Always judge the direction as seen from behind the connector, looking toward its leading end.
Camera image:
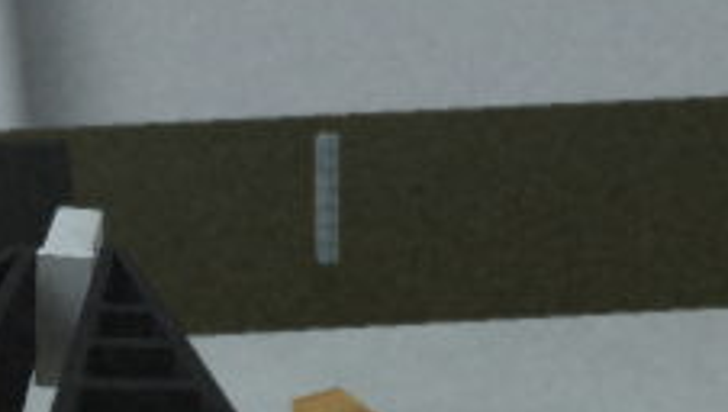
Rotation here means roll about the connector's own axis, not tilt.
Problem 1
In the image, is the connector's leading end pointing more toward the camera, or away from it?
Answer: Away
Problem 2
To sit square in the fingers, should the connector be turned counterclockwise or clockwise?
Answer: Counterclockwise
